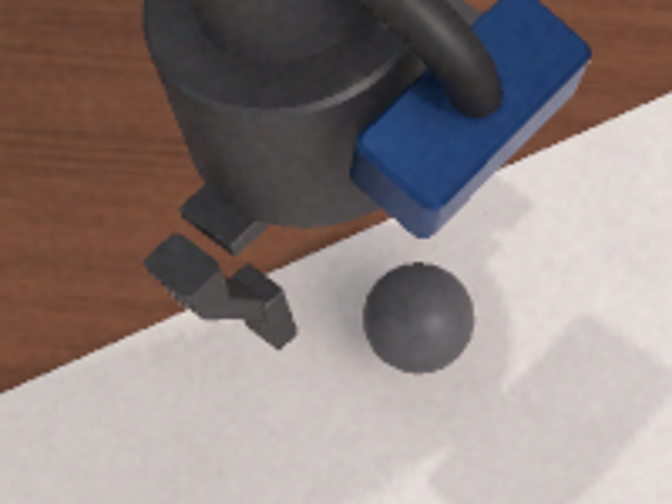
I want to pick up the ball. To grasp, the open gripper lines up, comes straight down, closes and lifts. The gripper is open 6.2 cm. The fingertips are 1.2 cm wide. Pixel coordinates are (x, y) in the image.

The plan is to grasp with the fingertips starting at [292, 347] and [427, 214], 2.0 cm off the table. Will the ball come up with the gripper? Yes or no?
No
